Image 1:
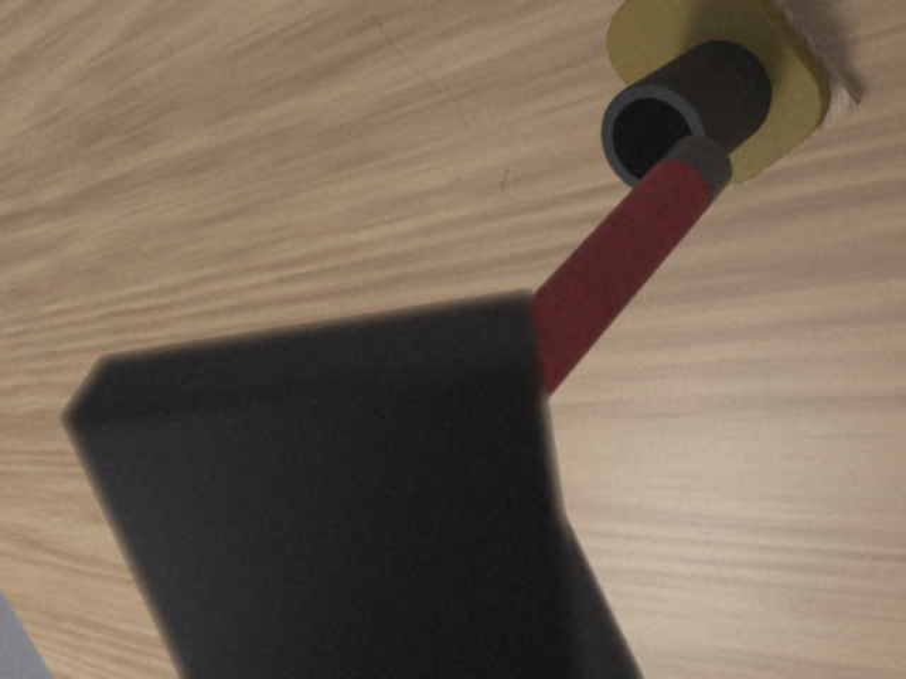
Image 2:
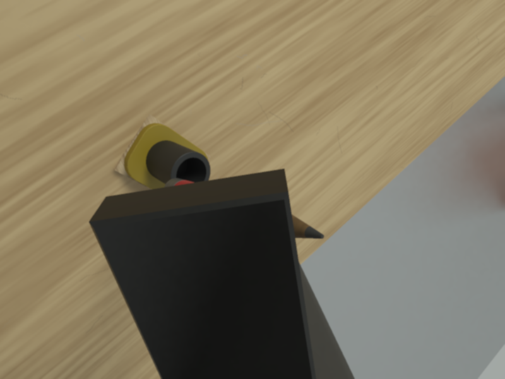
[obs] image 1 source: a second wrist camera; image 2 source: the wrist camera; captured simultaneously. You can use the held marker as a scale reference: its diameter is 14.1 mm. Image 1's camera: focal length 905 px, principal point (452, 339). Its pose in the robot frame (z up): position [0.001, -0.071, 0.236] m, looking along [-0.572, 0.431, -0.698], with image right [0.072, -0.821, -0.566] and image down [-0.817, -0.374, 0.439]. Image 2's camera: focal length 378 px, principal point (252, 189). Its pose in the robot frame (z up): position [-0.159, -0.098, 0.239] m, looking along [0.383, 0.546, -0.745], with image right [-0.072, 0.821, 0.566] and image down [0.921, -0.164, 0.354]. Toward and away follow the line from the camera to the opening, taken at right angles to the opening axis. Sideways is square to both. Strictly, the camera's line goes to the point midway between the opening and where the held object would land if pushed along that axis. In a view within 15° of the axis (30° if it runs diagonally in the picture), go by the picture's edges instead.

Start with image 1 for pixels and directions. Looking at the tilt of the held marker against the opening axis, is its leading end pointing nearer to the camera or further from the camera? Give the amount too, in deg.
7° nearer
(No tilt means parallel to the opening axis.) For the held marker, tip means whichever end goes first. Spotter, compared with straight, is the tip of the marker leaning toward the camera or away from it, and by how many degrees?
Toward the camera, 7°
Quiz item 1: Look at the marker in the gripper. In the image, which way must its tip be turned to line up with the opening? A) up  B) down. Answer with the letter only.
B
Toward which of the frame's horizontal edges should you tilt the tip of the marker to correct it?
Toward the bottom edge
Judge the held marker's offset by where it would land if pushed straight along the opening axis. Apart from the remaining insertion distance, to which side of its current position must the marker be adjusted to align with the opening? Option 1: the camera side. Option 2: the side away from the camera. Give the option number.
2
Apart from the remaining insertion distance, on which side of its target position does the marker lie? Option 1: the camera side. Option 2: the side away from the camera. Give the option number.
1
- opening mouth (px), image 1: (651, 142)
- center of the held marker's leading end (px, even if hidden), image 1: (702, 163)
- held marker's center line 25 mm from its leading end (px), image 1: (646, 226)
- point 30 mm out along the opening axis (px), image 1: (584, 190)
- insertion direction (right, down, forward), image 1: [0.61, -0.47, 0.64]
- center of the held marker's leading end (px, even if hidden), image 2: (174, 190)
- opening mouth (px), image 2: (191, 174)
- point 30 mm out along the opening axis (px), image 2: (218, 188)
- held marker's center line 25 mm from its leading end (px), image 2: (195, 196)
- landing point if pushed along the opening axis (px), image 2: (166, 185)
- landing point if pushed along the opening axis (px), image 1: (722, 146)
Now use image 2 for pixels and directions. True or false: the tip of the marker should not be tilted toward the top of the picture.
False
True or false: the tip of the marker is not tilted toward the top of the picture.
True
